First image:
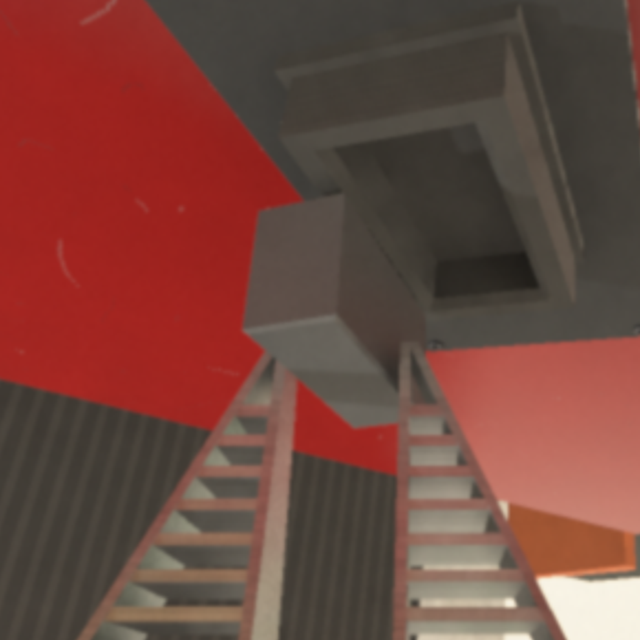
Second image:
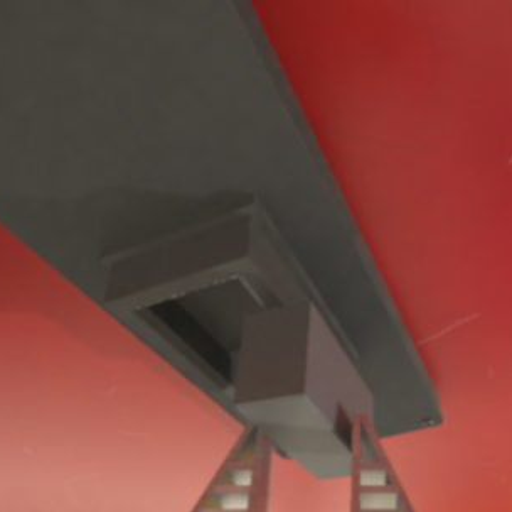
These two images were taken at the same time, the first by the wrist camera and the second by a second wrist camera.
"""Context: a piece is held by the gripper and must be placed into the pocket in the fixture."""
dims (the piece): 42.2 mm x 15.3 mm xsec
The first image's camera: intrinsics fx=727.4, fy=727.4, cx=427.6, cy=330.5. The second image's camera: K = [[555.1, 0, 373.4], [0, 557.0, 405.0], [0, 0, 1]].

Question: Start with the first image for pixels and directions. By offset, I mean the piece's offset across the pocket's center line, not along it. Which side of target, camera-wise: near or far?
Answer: Far.
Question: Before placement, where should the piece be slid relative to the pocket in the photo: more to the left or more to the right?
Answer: It should be slid more to the right.
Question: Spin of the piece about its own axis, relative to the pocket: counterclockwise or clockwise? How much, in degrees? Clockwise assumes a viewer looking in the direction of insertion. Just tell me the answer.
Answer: Clockwise, 1°
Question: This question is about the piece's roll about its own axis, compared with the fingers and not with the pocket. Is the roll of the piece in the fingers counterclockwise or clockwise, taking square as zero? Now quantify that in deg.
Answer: Counterclockwise, 18°
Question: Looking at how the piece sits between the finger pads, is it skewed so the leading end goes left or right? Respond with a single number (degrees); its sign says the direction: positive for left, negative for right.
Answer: 0
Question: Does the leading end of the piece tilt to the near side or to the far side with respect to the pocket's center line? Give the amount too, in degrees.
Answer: Far side, 3°
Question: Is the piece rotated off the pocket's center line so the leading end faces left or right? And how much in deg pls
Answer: Left, 4°
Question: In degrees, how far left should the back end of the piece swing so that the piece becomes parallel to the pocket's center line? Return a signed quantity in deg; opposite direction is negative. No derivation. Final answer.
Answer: 4
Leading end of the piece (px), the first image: (352, 267)
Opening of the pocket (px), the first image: (449, 236)
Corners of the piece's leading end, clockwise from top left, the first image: (264, 209), (343, 193), (422, 314), (359, 324)
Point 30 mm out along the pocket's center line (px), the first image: (437, 390)
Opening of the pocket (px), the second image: (248, 359)
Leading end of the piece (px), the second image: (316, 357)
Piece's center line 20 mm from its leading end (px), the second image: (312, 432)
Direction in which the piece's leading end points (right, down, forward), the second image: [0.00, -0.88, 0.47]
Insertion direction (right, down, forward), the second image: [-0.08, -0.86, 0.51]
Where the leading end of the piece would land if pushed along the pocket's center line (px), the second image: (316, 342)
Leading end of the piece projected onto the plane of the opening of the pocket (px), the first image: (355, 246)
